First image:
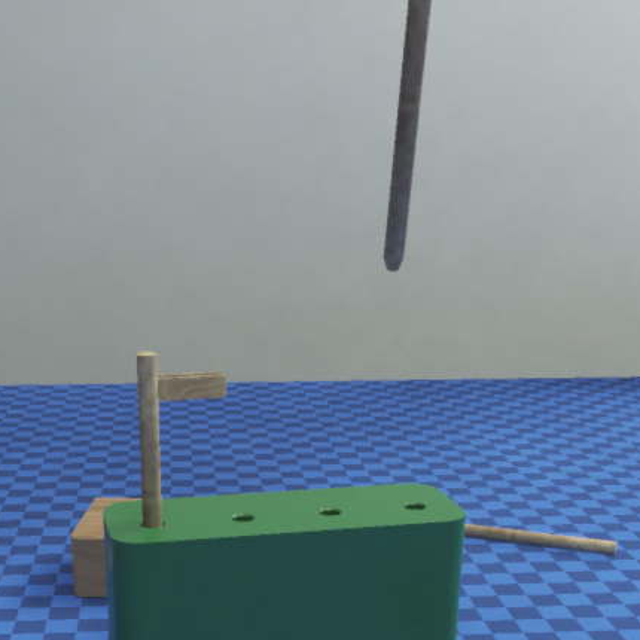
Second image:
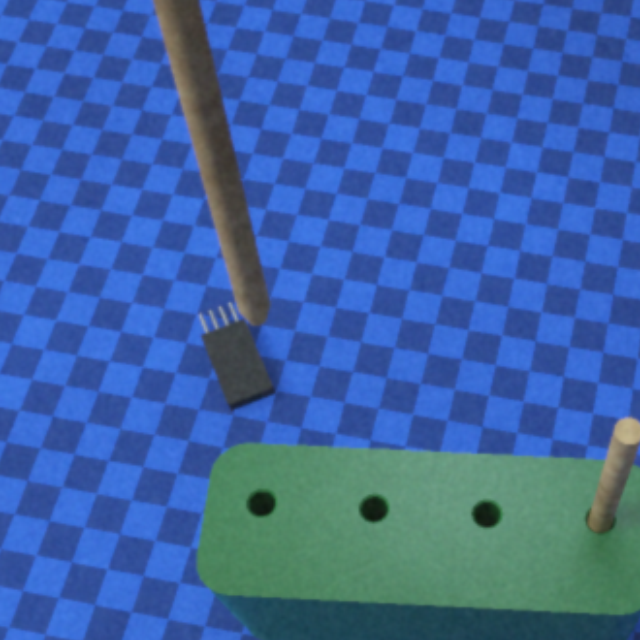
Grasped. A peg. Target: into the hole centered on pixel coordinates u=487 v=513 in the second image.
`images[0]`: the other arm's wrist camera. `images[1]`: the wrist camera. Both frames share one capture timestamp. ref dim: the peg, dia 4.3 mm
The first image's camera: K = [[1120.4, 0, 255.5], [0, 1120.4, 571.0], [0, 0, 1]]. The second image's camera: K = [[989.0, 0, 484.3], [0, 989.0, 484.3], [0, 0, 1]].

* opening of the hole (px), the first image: [242, 517]
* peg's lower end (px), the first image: [392, 269]
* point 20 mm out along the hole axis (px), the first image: [242, 433]
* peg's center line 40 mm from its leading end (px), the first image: [413, 65]
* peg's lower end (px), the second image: [257, 318]
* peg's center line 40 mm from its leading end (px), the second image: [188, 47]
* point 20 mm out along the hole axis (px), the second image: [487, 472]
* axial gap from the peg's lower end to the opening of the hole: 55.6 mm
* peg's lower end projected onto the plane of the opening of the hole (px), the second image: [321, 475]
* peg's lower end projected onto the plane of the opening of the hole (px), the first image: [381, 517]

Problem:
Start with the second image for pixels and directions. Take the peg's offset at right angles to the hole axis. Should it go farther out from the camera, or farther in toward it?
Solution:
Farther in toward the camera, 14.4 mm.

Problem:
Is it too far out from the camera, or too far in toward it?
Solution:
Too far out from the camera, 14.4 mm.

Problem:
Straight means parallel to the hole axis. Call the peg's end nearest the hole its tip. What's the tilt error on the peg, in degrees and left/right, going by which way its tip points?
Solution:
4° left

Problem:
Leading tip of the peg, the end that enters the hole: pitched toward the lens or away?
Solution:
Toward the lens

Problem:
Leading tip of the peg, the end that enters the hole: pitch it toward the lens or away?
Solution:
Away

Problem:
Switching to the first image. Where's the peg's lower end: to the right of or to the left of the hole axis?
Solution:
right
